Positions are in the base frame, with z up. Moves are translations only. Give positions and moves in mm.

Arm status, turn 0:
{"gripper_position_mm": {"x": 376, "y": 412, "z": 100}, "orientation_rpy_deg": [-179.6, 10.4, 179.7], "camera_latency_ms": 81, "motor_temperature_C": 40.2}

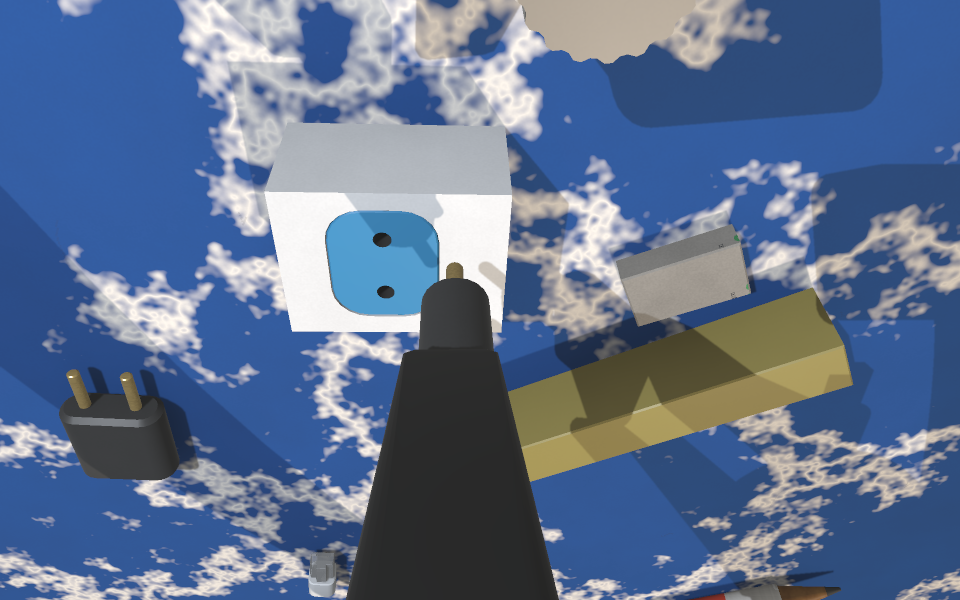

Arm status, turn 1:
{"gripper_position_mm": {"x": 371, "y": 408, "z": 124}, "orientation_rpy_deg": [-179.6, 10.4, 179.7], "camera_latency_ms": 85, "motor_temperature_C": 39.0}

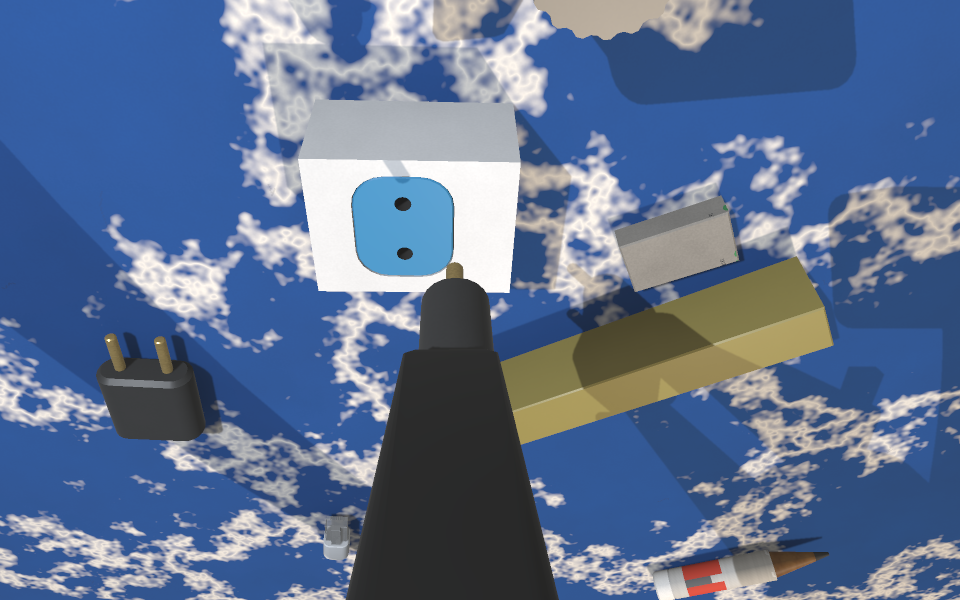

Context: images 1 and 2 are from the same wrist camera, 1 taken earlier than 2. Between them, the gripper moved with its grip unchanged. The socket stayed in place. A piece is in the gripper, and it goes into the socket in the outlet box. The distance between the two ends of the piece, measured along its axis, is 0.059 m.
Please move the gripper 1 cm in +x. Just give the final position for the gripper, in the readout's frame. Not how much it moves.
{"x": 381, "y": 408, "z": 124}
